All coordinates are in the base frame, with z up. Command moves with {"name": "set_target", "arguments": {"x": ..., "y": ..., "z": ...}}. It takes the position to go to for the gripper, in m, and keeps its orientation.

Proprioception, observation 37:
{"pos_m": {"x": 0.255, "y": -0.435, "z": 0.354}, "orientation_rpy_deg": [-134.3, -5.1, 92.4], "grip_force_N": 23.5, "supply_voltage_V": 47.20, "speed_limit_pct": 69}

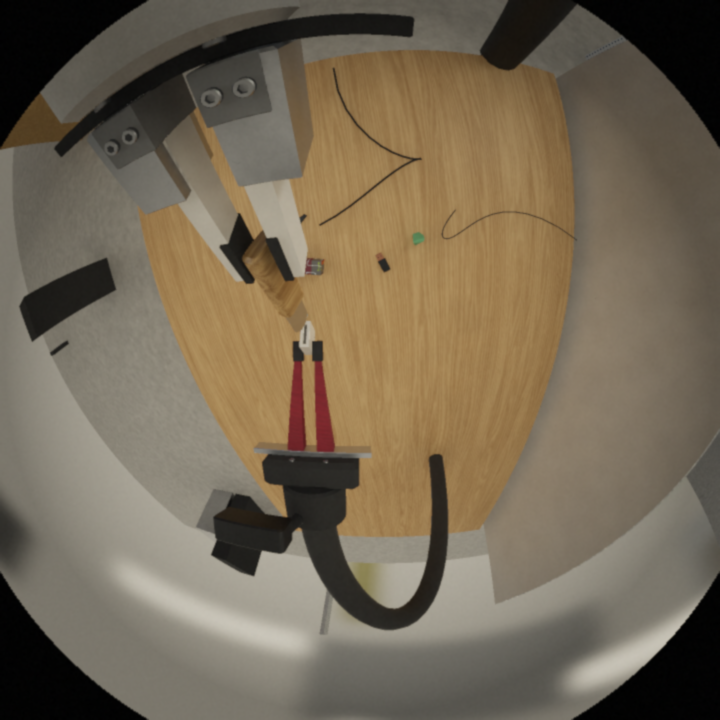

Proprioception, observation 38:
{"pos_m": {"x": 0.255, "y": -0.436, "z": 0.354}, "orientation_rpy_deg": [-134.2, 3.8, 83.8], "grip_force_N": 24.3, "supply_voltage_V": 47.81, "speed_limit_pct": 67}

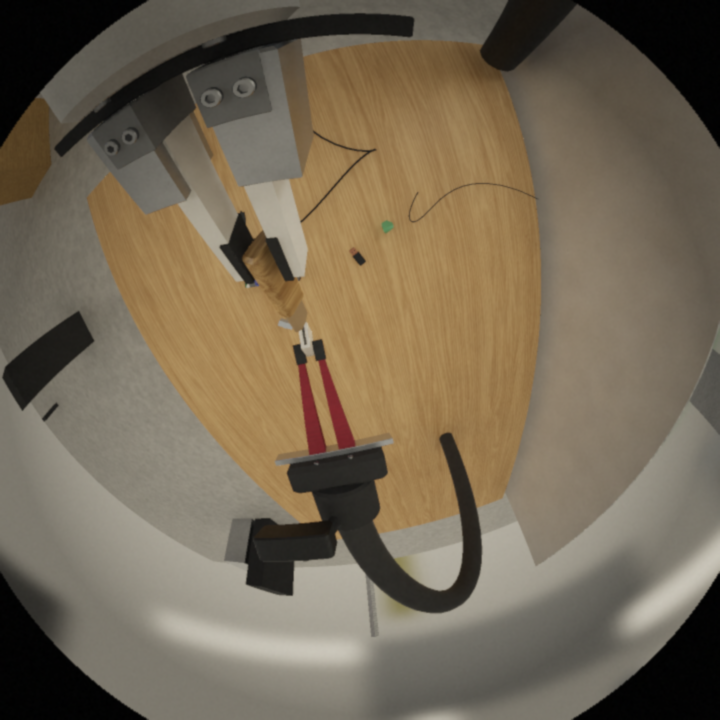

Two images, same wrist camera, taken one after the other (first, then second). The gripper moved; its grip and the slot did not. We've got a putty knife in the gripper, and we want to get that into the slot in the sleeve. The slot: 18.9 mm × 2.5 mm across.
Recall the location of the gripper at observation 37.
{"x": 0.255, "y": -0.435, "z": 0.354}

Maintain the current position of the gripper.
{"name": "set_target", "arguments": {"x": 0.255, "y": -0.436, "z": 0.354}}

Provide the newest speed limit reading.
67%
